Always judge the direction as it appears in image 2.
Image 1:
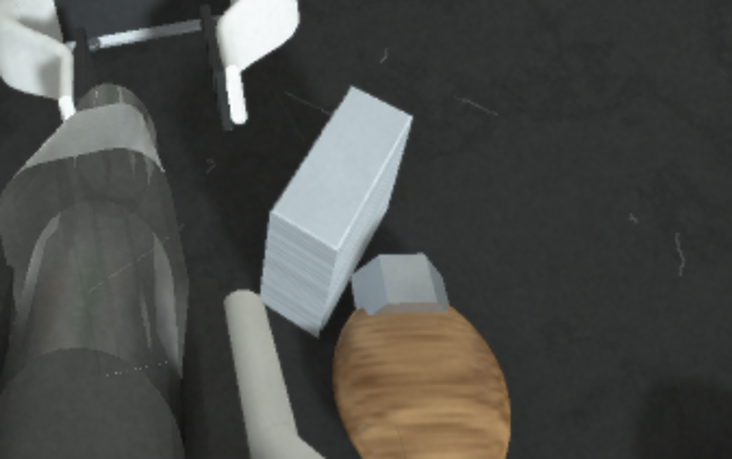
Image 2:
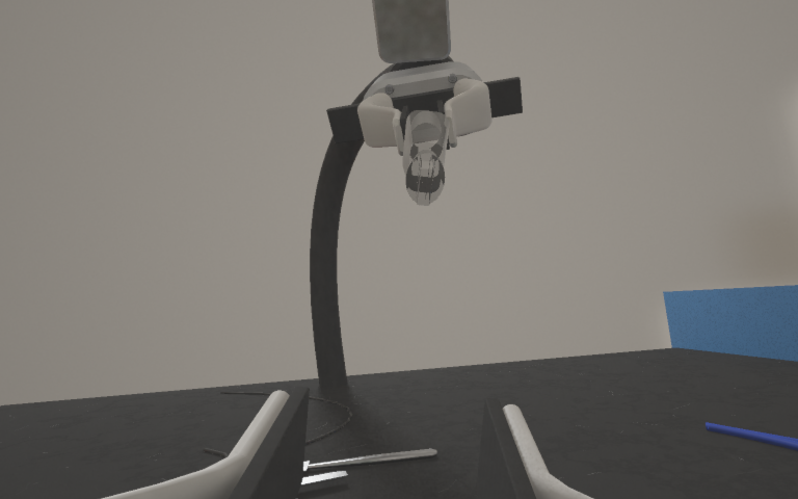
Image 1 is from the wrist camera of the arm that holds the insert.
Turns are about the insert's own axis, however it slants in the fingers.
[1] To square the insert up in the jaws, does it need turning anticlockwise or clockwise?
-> Anticlockwise
